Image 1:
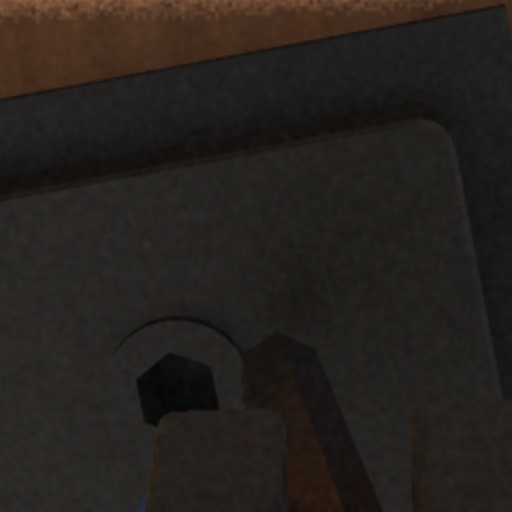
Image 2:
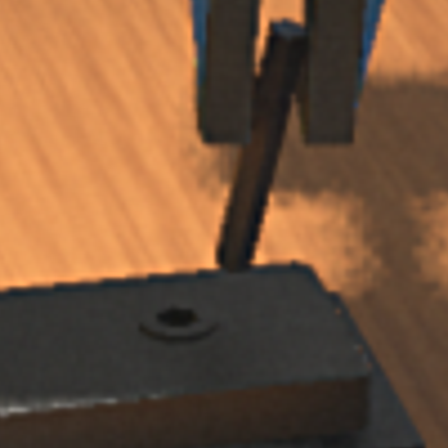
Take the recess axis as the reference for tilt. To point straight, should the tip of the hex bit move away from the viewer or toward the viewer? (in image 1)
away

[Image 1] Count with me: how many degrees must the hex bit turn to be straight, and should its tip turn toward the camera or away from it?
2 degrees, away from the camera.

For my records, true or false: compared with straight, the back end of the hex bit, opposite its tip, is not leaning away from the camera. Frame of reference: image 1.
False

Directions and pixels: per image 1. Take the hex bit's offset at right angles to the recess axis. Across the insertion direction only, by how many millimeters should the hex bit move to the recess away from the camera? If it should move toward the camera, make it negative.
+7.1 mm

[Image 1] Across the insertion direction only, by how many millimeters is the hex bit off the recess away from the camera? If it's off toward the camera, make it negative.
-7.1 mm

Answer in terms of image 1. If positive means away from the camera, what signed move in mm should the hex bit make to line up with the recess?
+7.1 mm

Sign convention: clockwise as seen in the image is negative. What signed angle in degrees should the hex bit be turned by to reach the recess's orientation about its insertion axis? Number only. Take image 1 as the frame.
9

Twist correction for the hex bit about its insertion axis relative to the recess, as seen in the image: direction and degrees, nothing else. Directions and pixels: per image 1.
counterclockwise 9°

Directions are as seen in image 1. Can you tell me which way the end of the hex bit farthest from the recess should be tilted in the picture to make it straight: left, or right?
Left

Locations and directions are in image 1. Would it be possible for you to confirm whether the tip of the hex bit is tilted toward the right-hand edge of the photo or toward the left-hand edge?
It is tilted toward the left-hand edge.

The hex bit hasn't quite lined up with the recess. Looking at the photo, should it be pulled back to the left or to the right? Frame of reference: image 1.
It should be pulled back to the left.

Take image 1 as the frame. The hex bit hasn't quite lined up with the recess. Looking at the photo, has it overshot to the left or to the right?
It has overshot to the right.
